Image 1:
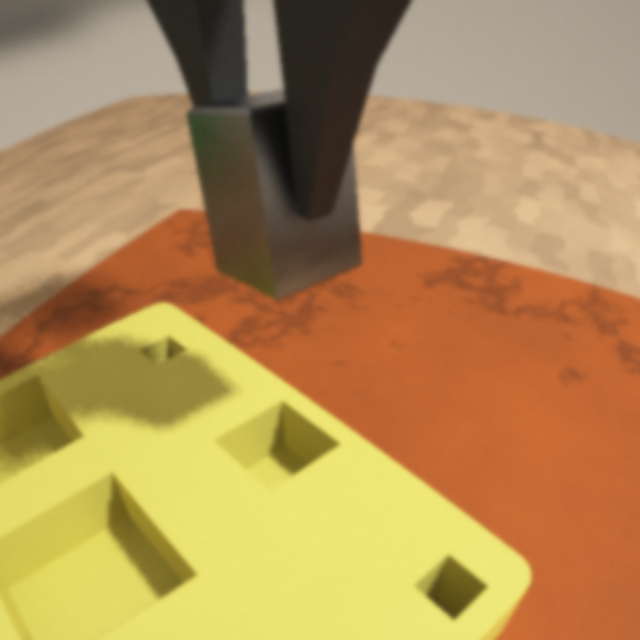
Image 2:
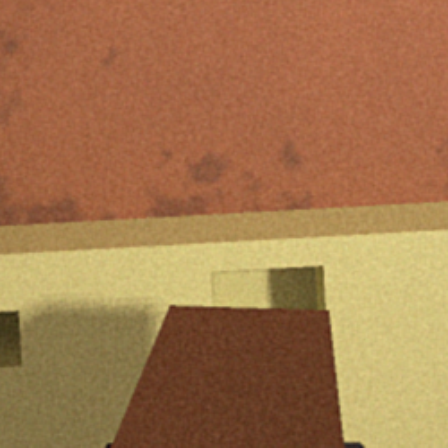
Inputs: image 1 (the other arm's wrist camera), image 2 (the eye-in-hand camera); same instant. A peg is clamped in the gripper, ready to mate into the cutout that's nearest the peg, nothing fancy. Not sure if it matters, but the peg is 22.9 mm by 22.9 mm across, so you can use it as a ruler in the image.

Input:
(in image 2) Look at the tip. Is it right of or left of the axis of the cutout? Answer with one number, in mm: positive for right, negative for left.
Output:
-4
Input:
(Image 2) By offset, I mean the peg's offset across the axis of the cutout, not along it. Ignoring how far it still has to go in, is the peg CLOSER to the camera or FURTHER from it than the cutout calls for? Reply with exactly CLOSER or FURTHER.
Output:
CLOSER
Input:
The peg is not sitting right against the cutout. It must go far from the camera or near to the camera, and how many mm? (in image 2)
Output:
Far from the camera, by 10 mm.
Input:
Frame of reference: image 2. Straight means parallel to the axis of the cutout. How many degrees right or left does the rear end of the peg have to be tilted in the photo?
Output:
5° right.
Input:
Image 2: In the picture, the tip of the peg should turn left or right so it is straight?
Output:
left
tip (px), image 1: [288, 270]
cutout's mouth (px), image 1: [276, 442]
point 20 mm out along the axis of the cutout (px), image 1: [271, 379]
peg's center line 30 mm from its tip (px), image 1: [270, 137]
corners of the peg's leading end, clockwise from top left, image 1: [223, 274], [296, 246], [356, 268], [278, 301]
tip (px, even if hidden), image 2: [249, 382]
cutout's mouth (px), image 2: [270, 324]
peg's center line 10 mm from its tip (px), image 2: [244, 423]
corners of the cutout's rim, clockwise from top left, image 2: [210, 271], [323, 265], [329, 377], [216, 383]
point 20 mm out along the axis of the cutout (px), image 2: [276, 374]
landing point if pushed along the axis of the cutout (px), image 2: [244, 275]
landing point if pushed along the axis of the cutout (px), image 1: [295, 414]
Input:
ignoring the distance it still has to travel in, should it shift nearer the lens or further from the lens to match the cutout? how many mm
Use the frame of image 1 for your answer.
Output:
nearer the lens, 10 mm
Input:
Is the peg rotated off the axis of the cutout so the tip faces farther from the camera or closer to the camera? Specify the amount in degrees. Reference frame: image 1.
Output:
closer, 4°
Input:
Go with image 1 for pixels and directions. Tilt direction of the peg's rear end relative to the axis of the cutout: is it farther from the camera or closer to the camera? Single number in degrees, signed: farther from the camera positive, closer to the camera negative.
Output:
4
